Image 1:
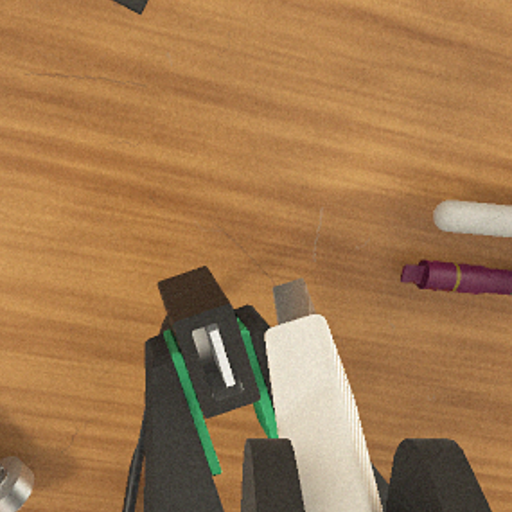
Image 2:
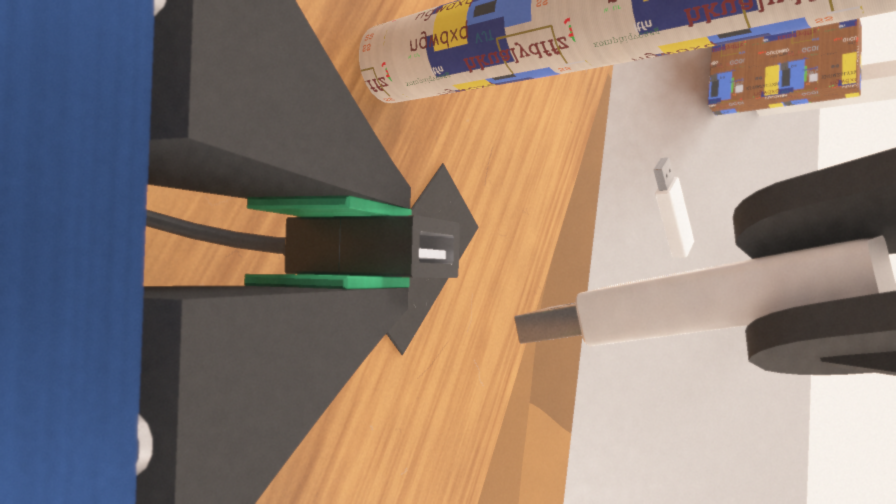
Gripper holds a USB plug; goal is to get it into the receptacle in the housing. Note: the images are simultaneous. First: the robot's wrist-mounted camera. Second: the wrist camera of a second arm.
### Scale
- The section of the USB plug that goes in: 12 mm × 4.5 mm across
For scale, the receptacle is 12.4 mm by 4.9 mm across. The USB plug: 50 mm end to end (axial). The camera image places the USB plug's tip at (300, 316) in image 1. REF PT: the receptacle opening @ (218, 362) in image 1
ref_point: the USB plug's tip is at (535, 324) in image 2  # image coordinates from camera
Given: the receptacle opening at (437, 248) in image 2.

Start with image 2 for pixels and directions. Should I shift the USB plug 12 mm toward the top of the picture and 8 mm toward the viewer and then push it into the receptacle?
No. Swing the USB plug's rear end 11 degrees toward the bottom of the picture and 13 degrees away from the viewer, pivoting on its tip. Twist it 5 degrees clockwise, as seen from its rear end. Then make that move, and push it straight in.

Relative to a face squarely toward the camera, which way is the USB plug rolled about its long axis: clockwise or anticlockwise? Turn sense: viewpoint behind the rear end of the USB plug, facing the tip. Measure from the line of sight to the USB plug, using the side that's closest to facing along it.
Anticlockwise

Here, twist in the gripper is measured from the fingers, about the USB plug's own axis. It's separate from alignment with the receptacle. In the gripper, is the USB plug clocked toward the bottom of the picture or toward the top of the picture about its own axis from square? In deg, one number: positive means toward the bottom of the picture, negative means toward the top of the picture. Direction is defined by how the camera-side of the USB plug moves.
21
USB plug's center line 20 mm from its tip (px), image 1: (318, 406)
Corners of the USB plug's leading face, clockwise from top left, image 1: (271, 286), (303, 276), (328, 344), (297, 354)
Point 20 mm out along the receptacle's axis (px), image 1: (242, 412)
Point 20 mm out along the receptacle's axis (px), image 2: (556, 249)
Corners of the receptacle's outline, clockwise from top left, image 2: (419, 230), (453, 235), (453, 264), (418, 262)
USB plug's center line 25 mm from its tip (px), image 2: (683, 301)
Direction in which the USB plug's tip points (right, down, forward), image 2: [-0.77, 0.20, 0.60]
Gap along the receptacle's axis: 14 mm
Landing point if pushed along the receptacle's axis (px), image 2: (456, 320)
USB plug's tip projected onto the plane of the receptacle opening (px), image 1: (277, 289)

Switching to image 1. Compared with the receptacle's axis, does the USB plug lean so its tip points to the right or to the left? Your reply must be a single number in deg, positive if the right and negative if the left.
7

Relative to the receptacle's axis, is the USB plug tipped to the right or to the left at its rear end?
Left

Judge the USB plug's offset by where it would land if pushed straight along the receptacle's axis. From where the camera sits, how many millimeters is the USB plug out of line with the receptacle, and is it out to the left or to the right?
9 mm, to the right

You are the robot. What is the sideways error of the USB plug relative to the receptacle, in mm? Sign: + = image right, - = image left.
+9 mm
